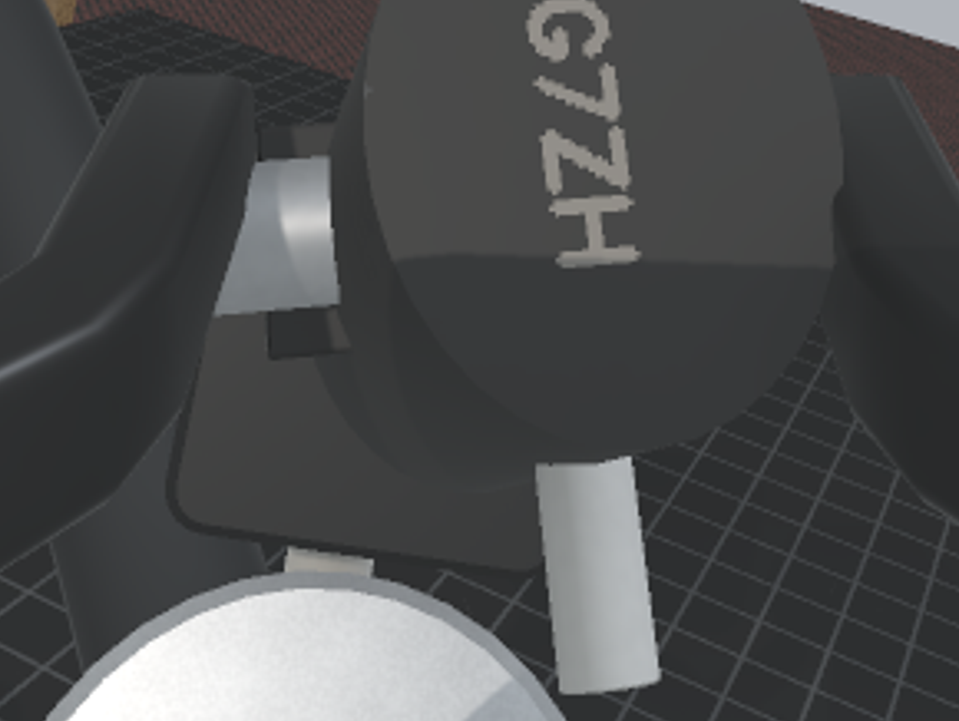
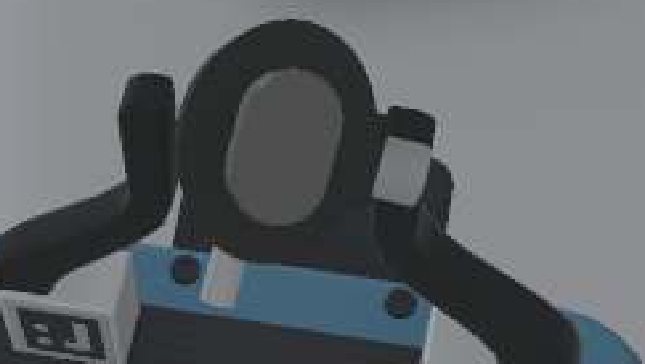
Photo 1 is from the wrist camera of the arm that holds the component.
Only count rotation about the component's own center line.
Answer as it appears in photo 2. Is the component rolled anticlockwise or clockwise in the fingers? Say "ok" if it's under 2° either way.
clockwise
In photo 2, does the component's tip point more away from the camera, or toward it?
toward
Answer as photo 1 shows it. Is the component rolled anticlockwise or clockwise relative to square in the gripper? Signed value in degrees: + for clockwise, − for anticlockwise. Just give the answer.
-6.6
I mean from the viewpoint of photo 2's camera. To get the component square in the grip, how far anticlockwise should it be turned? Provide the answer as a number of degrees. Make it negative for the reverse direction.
6.6
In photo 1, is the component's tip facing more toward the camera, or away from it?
away
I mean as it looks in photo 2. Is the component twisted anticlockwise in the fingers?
no
